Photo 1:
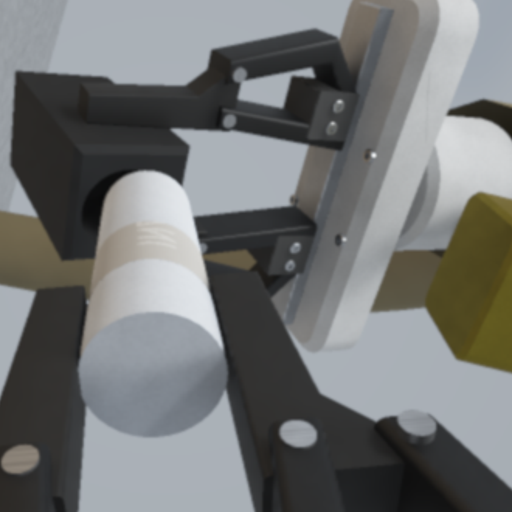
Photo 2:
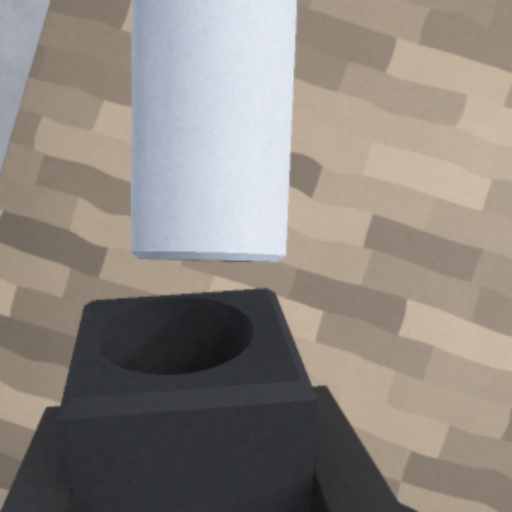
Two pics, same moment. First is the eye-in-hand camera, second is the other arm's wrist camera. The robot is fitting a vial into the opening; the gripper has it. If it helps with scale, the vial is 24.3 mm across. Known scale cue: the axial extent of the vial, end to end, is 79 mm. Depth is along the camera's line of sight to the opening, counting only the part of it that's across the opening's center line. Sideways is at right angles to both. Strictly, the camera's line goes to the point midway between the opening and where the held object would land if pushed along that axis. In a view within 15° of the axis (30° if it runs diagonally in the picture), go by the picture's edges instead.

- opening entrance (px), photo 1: [123, 210]
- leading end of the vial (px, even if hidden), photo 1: [146, 211]
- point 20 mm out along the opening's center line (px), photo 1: [149, 242]
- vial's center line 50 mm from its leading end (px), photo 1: [149, 294]
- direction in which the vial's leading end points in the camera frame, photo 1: [-0.05, -0.38, 0.92]
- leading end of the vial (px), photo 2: [208, 260]
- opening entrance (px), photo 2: [175, 332]
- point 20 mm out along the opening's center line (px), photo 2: [166, 218]
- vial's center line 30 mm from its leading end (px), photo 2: [213, 58]
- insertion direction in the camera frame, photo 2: [0.05, 0.85, 0.52]
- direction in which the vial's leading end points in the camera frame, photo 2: [-0.02, 0.99, 0.15]
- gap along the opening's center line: 13.0 mm
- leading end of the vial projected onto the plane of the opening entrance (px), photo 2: [211, 332]
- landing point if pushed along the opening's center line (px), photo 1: [129, 192]

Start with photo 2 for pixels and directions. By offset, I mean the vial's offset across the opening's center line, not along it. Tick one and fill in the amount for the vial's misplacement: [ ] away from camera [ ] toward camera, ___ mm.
Toward camera, 0.9 mm

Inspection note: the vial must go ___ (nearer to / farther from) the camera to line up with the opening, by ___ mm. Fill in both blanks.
Farther from, 0.9 mm

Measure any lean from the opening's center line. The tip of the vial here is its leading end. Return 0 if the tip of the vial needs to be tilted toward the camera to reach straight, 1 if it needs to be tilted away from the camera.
1

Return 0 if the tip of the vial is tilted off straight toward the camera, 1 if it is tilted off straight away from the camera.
0

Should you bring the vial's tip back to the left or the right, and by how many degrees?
The right, 5°

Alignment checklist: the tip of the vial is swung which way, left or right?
left
